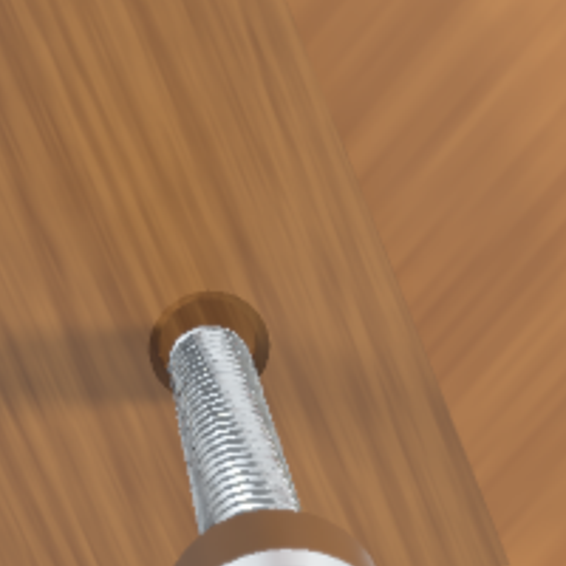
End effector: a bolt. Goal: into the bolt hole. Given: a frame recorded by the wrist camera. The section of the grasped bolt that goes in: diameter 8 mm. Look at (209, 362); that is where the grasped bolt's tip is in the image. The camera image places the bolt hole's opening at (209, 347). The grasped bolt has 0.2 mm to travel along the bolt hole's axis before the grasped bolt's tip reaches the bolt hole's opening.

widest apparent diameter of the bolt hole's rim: 98 px
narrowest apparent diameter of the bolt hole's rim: 91 px
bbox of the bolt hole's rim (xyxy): [160, 301, 258, 393]
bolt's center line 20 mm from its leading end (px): (231, 448)
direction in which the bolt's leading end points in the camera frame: [0.05, -0.24, 0.97]
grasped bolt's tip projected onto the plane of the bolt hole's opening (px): (208, 361)
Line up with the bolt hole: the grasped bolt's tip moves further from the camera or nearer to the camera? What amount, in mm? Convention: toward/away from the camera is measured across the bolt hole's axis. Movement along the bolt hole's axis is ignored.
1.3 mm nearer
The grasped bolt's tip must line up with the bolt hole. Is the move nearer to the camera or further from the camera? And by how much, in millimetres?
1.3 mm nearer
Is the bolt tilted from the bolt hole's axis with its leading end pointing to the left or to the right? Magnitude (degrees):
1.2 degrees right
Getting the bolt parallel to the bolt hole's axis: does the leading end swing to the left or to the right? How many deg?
1.2 degrees left
